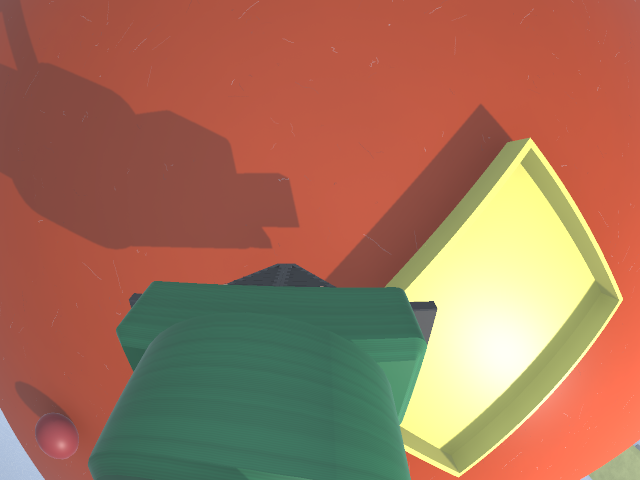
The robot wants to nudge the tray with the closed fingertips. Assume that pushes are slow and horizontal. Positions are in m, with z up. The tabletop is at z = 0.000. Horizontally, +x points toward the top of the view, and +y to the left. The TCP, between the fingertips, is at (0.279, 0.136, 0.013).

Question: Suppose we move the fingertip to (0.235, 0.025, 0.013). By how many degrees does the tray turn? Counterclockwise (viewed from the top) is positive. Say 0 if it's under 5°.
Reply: 0

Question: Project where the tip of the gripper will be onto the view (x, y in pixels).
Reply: (474, 333)

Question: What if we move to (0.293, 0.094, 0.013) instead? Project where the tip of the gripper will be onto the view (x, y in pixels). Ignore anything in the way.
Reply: (369, 240)

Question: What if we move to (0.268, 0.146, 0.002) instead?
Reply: (271, 282)
